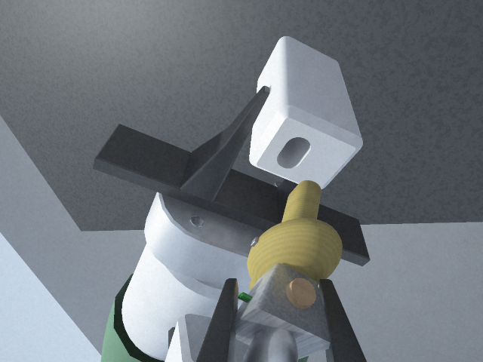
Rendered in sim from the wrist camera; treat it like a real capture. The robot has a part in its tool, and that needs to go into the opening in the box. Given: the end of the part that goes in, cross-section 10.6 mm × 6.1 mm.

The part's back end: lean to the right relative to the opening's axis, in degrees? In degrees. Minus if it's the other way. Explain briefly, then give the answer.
Tip at (304, 193)
30 mm back along its center line: (281, 303)
If it were straight, that would be at (313, 306)
The difference has a component of 31.8 px to the left
At about 5.33 px/mm, that's 31.8 / 5.33 = 6.0 mm
Its back end leans asin(6.0 / 30) = 12° that way, so its tip points to the right
Answer: -12

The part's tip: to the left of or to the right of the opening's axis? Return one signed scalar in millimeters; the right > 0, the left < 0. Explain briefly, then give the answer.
Tip at (304, 193), opening at (293, 153)
Gap along the axis ≈ 11.6 mm
Pushed straight in, it lands at (302, 164)
Its miss has a component of 8.3 px to the right
Scale that way ≈ 3.66 px/mm
Offset = 8.3 / 3.66 = 2.3 mm
Answer: 2.3

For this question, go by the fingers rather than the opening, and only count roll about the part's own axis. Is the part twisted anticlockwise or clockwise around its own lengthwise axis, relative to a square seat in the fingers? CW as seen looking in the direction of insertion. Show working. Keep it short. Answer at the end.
Across its tip, its midline runs from (294, 188) to (314, 198)
Square in the fingers, that would run from (293, 191) to (316, 195)
So it's rolled about 28° clockwise
Answer: Clockwise

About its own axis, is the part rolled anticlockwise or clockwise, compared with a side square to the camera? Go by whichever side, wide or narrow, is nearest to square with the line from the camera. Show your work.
Across its tip, its midline runs from (294, 188) to (314, 198)
Square to the camera, that would run from (293, 191) to (315, 195)
So it's rolled about 22° clockwise
Answer: Clockwise

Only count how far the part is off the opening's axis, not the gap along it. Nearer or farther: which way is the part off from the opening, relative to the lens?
Farther

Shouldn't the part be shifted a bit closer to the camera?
Yes

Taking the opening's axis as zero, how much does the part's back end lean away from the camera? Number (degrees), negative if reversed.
0
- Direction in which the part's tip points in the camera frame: [0.28, -0.68, 0.68]
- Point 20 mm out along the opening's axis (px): (295, 207)
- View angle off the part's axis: 46 degrees
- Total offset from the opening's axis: 4.6 mm
